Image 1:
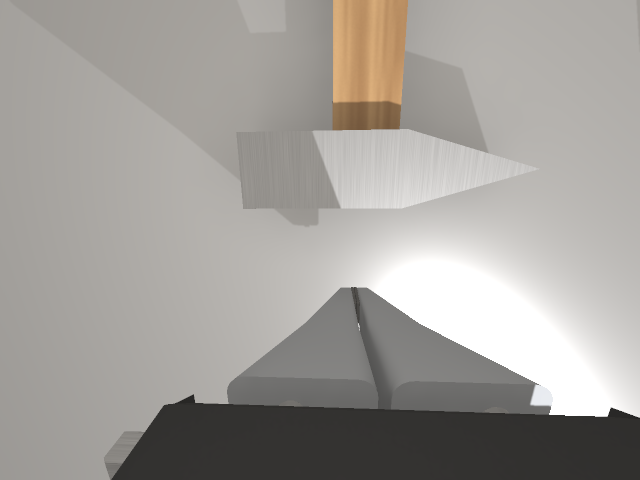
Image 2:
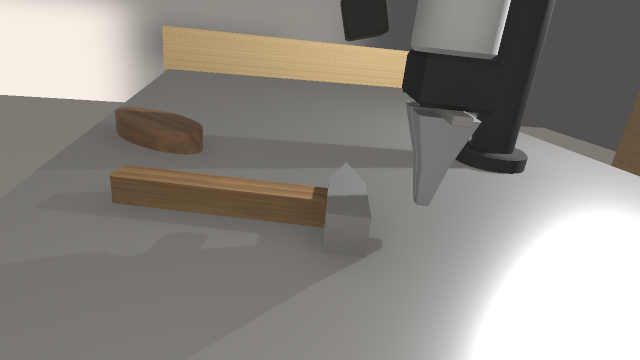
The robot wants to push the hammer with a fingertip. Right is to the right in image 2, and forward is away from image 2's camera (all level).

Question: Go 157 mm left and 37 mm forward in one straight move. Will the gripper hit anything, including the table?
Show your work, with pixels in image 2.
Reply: Path of the gripper's tip: (420, 202) to (225, 167)
Height above the table: 26 mm to 26 mm
After 37 mm, a finger hits the hammer at (366, 189).
Answer: Yes.
